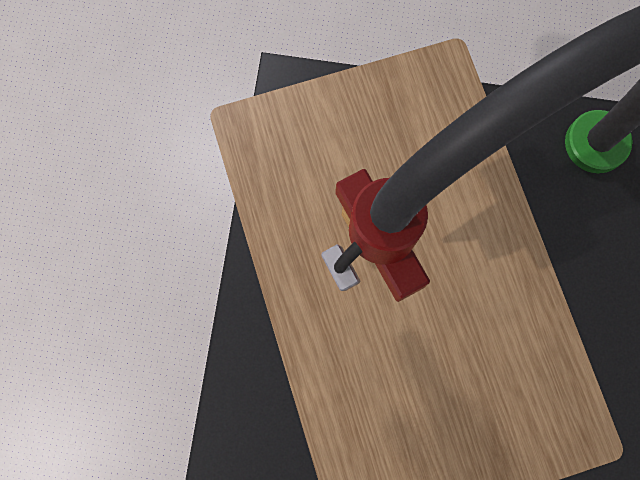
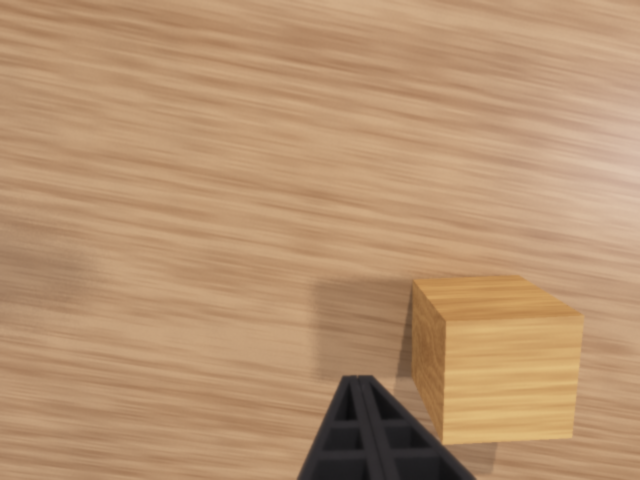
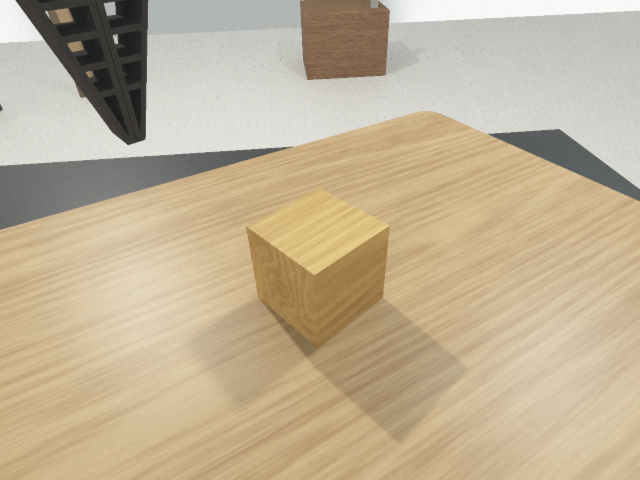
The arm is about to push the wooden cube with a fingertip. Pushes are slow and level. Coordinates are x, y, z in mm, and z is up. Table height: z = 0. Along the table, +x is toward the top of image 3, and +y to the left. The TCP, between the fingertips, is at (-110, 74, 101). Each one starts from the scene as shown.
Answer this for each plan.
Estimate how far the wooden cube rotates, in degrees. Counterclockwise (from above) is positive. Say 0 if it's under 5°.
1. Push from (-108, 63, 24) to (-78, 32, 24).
-30
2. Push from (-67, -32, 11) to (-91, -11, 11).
-13
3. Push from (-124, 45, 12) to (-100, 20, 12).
0
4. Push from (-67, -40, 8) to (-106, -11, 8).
-41
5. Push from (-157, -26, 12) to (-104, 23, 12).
-25
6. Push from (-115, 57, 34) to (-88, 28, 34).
-13
